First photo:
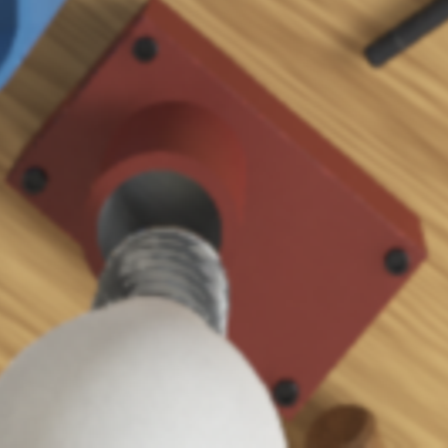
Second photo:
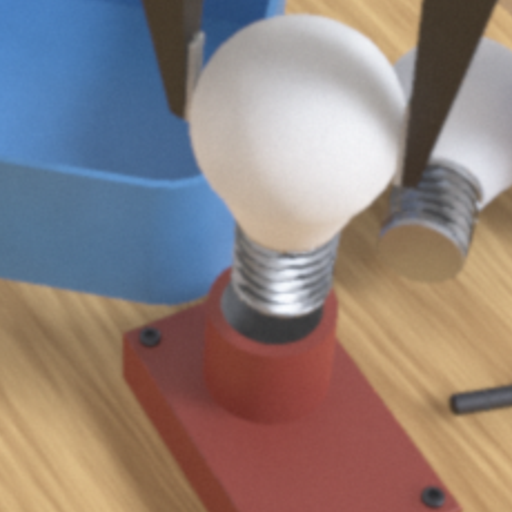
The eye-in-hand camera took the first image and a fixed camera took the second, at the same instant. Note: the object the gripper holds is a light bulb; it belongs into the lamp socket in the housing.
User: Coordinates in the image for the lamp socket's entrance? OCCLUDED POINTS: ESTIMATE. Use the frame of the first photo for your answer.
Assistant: (160, 232)
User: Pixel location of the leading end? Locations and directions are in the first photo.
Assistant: (164, 288)
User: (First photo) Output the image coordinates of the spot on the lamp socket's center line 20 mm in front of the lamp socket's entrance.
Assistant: (147, 284)
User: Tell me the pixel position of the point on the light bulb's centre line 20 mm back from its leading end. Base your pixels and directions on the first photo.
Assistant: (151, 350)
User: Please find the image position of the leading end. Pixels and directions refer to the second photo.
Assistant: (281, 279)
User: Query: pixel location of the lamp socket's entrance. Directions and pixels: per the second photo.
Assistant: (272, 305)
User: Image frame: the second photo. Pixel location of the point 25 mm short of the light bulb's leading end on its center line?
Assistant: (288, 213)
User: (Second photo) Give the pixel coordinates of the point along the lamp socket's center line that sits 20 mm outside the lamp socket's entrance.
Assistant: (277, 253)
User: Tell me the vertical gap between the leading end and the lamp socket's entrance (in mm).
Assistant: 15.0
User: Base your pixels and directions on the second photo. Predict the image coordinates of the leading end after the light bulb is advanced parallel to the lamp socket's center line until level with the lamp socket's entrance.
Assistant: (277, 318)
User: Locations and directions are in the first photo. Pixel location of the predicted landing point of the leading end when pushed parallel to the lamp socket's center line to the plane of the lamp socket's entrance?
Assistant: (172, 249)
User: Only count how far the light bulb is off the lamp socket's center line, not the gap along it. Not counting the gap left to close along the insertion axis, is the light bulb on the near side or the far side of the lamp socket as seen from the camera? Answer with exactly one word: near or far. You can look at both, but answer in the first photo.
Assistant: far
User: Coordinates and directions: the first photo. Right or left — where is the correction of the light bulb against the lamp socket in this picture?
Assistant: Left
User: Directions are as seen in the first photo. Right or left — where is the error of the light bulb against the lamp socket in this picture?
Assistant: Right
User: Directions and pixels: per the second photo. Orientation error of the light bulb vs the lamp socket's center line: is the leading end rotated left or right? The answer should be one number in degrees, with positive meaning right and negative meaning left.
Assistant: 0
